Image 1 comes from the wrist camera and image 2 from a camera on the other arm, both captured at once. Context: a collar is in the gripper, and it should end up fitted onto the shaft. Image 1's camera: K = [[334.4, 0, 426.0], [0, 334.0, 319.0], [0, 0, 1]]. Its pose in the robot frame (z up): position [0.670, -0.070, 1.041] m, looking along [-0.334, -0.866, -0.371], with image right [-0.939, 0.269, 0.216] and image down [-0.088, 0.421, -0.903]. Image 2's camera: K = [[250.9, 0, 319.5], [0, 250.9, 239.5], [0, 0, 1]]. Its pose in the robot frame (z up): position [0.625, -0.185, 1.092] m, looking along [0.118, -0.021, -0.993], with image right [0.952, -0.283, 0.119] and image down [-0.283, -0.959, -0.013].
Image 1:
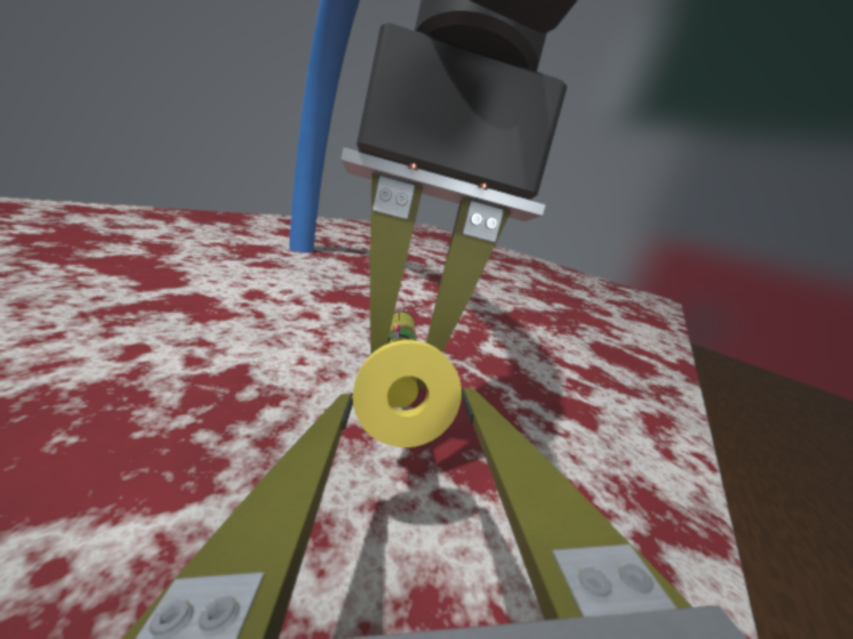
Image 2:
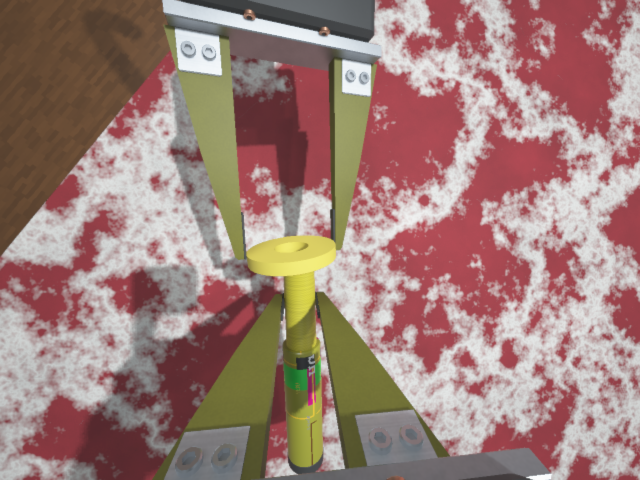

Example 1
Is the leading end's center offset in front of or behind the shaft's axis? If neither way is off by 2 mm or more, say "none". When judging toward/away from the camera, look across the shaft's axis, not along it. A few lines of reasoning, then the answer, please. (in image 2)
Image 2: leading end at [292, 258], shaft at [298, 264]
Image 1: leading end at [406, 391], shaft at [399, 390]
Let g be the gap along the axis, d the offset away from image 2's camera, and s the offset to the right in image 2
s ≈ -3.2 mm
In image 2 it looks 3.6 mm out along the axis: 0.97 g + 0.24 d = 3.6
In image 1 it looks 0.1 mm out along the axis: 0.44 g + 0.88 d - 0.17 s = 0.1
Solving: g = 4.4 mm, d = -2.7 mm
Answer: In front

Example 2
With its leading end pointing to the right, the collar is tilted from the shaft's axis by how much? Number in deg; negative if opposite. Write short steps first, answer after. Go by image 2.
Leading end at [292, 258]
10 mm back along its center line: [290, 241]
If it were straight, that would be at [291, 240]
The difference has a component of 1.2 px to the left
At about 1.84 px/mm, that's 1.2 / 1.84 = 0.7 mm
Its rear end leans asin(0.7 / 10) = 4° that way, so its leading end points to the right
Answer: 4

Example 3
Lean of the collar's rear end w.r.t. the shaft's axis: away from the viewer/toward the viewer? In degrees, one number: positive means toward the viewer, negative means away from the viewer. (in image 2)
7
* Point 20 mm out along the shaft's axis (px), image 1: [398, 412]
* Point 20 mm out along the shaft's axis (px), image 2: [297, 229]
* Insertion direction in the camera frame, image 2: [0.02, 0.99, 0.15]
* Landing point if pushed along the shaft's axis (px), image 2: [293, 266]
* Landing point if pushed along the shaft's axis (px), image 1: [406, 387]

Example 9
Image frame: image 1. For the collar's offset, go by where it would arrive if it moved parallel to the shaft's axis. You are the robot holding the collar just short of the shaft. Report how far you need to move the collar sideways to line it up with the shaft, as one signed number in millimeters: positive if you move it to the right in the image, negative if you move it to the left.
-3.6 mm
